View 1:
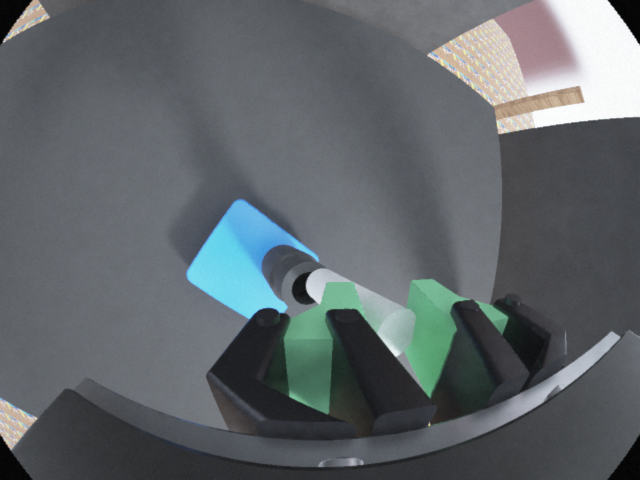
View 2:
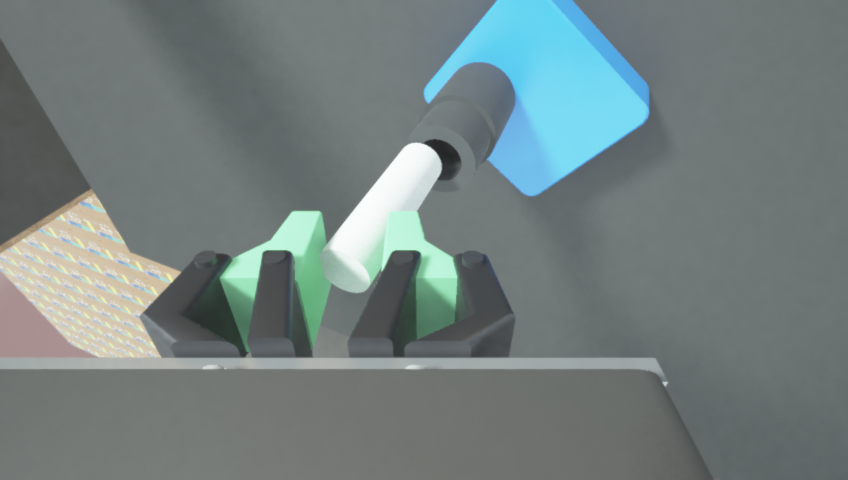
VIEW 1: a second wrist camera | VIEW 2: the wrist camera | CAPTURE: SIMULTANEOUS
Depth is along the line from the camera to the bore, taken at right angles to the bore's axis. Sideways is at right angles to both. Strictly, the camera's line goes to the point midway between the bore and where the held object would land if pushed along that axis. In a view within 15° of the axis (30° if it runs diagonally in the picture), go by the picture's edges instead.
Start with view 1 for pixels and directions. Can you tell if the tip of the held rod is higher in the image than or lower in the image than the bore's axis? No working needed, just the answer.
Higher
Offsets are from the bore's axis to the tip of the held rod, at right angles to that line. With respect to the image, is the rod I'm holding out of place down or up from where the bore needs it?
up
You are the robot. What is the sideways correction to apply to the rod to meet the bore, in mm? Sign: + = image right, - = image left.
-6.3 mm
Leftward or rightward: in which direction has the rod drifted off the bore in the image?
Rightward
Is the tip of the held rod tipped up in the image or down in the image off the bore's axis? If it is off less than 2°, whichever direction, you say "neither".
neither
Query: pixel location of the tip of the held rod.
(321, 284)
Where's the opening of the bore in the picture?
(308, 288)
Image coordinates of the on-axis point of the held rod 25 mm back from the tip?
(346, 301)
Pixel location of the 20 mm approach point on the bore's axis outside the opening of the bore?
(325, 303)
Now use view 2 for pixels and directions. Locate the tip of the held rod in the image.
(420, 163)
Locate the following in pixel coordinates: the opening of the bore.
(438, 160)
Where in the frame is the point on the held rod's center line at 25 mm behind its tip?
(391, 204)
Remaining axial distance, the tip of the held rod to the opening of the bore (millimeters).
1.1 mm
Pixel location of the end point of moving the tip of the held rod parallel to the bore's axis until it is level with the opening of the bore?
(421, 161)
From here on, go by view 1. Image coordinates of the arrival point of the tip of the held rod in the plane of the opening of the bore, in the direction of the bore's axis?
(320, 283)
